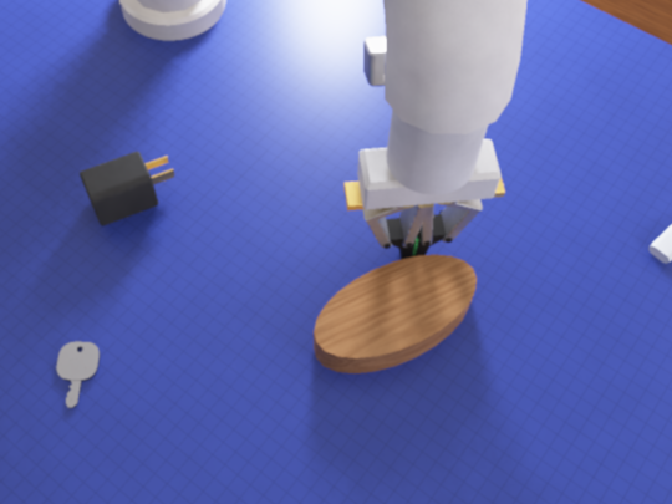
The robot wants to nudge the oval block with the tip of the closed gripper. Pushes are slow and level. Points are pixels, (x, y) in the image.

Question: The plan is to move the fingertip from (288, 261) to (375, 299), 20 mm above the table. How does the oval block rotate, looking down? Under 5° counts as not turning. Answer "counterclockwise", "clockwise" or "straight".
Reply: straight
